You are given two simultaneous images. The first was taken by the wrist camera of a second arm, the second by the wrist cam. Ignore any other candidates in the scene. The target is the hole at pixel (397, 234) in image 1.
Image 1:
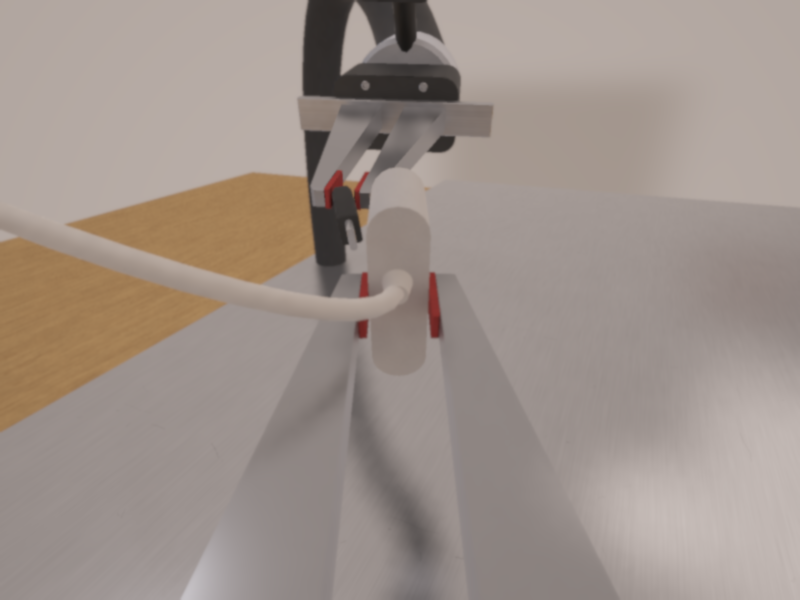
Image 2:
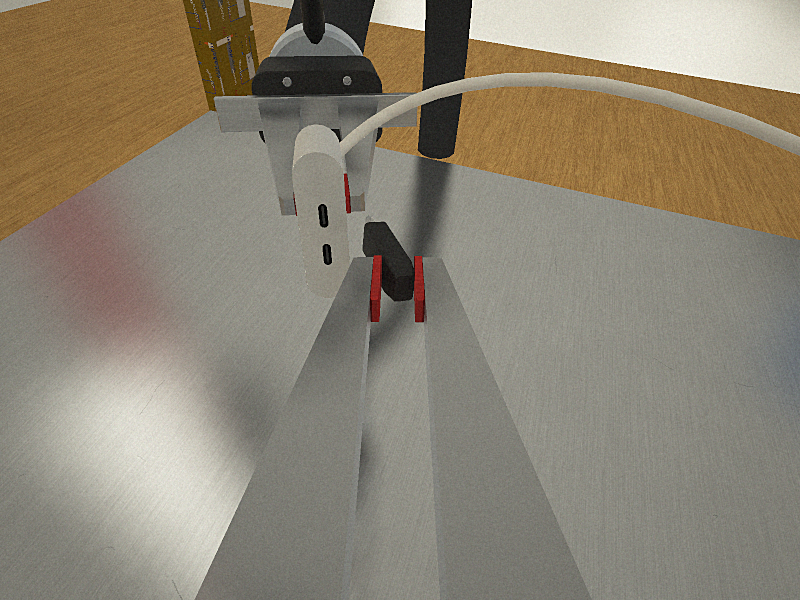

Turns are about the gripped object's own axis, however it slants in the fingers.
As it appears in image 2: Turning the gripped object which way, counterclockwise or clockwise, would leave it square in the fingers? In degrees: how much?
Counterclockwise, 6.7°

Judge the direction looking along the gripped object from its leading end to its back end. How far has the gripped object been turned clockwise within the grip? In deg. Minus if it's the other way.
-6.7

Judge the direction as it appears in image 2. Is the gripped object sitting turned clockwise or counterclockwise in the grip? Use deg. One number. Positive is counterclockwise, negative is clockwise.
-6.7

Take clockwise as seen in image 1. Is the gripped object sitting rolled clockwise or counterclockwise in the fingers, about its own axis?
Counterclockwise
